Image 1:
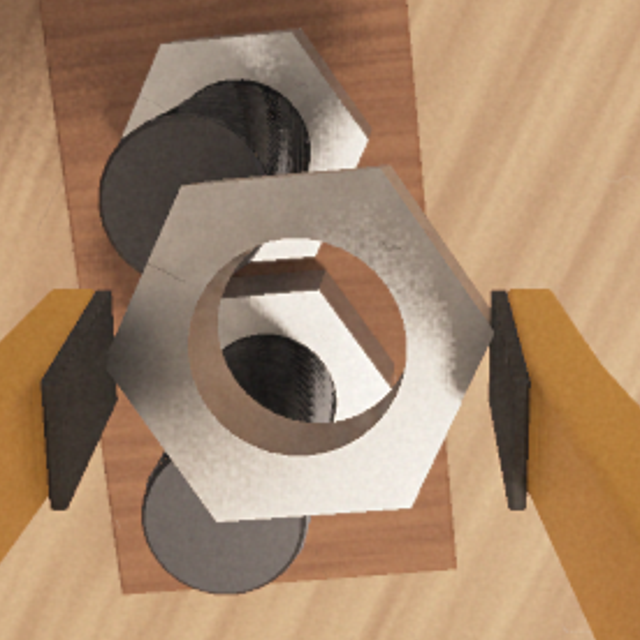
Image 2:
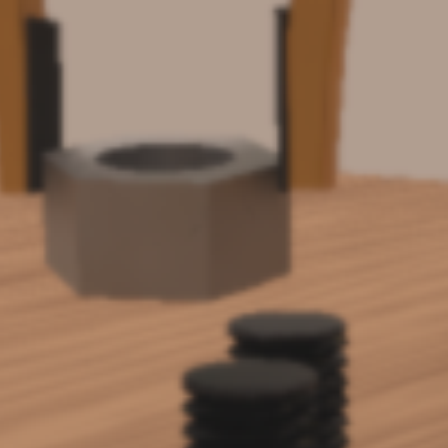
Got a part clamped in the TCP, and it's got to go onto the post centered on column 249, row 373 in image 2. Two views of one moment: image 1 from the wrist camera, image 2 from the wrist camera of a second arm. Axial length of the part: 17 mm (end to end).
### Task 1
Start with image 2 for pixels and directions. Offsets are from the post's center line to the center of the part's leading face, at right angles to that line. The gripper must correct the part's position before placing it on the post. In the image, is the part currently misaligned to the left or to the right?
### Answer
To the left

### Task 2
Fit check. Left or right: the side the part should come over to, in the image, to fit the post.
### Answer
Right

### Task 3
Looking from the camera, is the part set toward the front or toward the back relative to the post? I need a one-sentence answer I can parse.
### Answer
It is set toward the back.

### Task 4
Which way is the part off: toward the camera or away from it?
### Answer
Away from the camera, 14.9 mm.

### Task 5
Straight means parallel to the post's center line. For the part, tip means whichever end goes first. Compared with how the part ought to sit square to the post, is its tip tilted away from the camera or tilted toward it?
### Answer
Away from the camera
